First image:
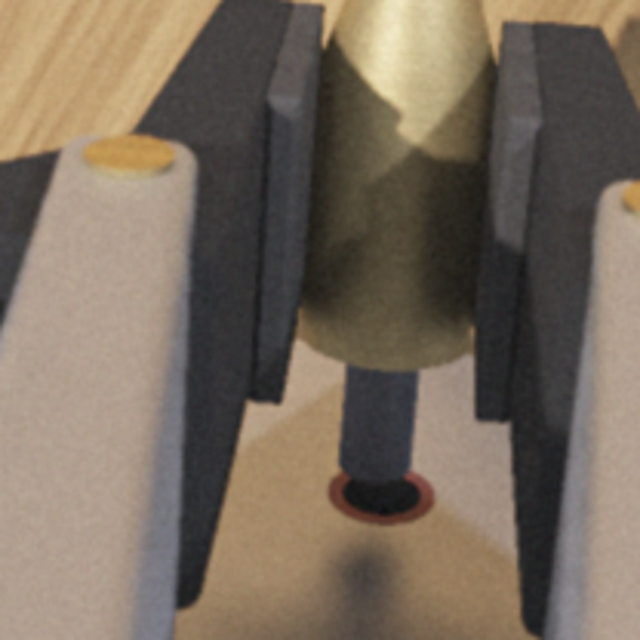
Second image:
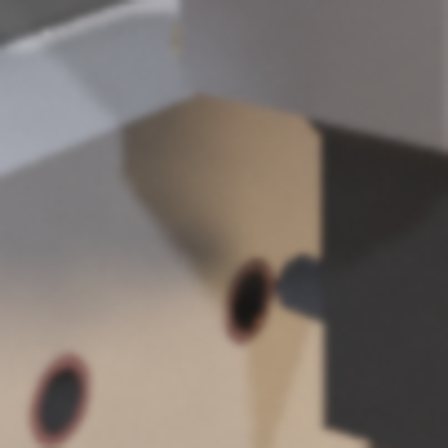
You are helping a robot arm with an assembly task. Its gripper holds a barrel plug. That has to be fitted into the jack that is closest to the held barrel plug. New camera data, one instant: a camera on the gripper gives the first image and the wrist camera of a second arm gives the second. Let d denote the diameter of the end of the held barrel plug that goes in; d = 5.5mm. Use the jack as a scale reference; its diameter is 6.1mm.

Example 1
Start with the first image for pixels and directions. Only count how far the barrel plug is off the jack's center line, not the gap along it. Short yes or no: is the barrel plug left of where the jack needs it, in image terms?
Yes

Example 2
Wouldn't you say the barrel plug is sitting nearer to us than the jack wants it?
Yes

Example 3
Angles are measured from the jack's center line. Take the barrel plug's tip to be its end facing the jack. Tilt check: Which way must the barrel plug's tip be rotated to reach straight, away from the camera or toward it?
The tip must be rotated 6° away from the camera.

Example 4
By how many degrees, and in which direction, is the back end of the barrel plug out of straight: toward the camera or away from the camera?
6°, away from the camera

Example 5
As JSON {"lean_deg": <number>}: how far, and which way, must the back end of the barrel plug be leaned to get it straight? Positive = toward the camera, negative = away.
{"lean_deg": 6}
